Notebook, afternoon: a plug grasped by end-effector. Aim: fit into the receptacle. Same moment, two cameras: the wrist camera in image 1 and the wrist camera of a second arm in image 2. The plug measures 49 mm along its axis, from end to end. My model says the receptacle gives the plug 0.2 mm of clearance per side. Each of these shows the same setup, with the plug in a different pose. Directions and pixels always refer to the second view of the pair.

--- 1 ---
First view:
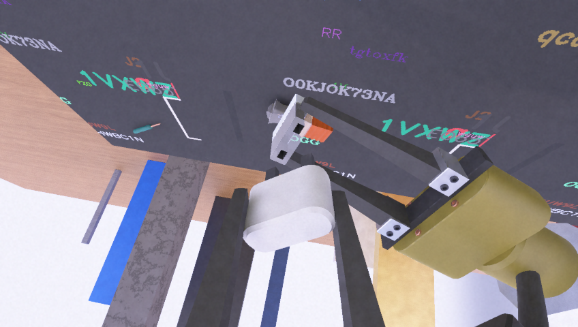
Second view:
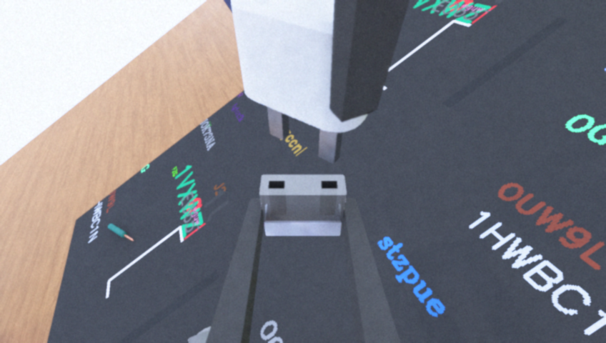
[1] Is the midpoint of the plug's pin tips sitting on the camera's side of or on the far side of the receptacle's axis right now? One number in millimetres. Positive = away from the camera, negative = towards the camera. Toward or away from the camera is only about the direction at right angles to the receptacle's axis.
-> 0
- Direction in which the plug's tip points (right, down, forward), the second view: [0.00, 0.69, 0.72]

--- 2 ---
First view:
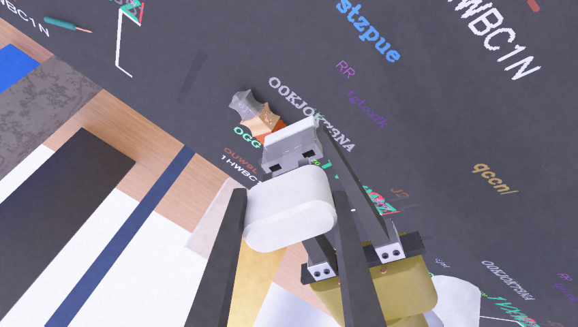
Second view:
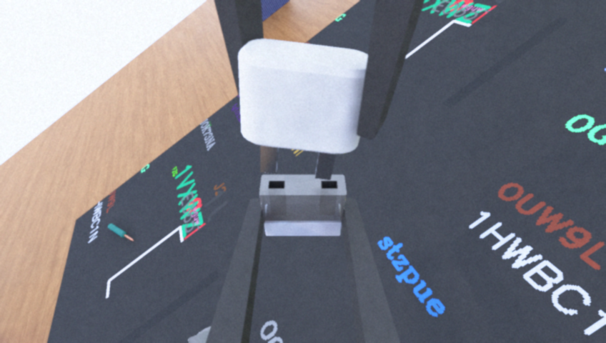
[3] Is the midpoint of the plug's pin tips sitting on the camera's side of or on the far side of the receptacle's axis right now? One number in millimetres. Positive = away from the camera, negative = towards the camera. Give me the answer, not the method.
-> +1
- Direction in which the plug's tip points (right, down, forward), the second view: [-0.10, 0.75, 0.66]

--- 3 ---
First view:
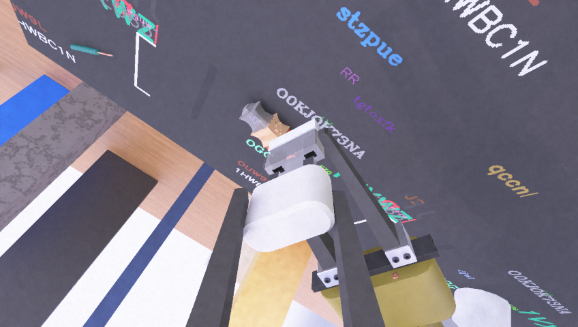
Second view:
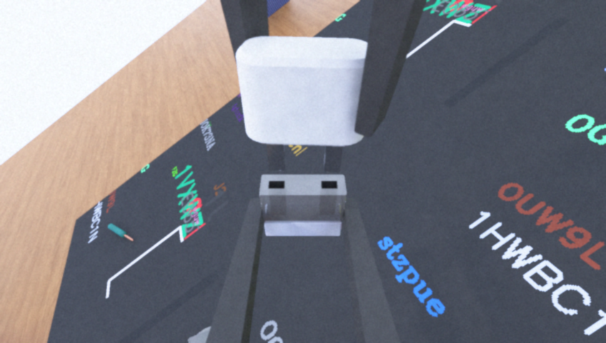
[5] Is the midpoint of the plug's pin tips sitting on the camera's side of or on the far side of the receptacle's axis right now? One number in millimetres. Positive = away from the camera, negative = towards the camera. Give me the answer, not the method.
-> +2
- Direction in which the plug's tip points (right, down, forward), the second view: [-0.01, 0.73, 0.68]

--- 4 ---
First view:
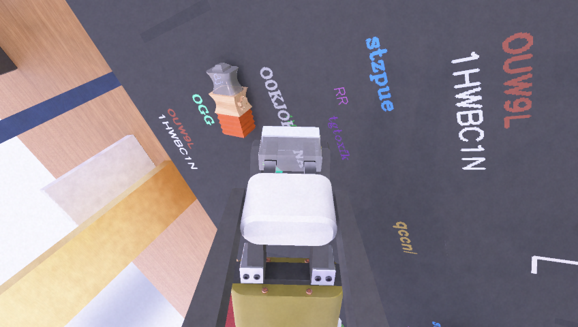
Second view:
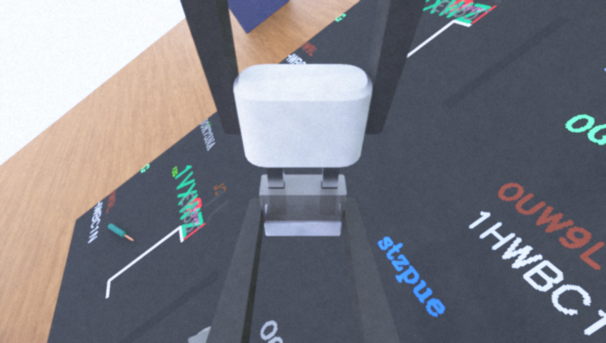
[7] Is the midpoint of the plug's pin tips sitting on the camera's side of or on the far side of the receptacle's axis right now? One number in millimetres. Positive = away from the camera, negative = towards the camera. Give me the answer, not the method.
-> 0
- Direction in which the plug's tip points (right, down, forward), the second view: [0.00, 0.69, 0.72]

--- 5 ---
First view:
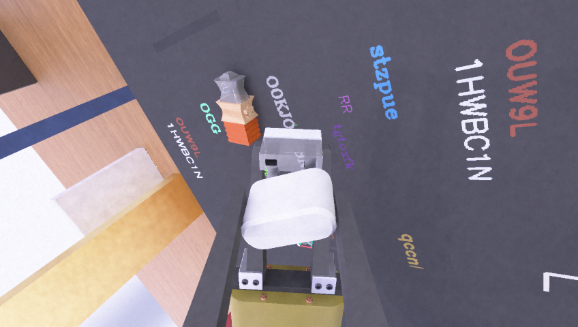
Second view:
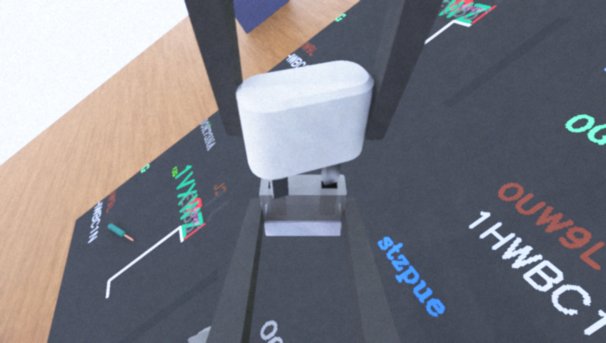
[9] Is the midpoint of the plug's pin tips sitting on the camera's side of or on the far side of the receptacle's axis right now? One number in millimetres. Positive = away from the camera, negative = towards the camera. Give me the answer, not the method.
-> -2
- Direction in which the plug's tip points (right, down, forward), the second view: [0.00, 0.69, 0.72]
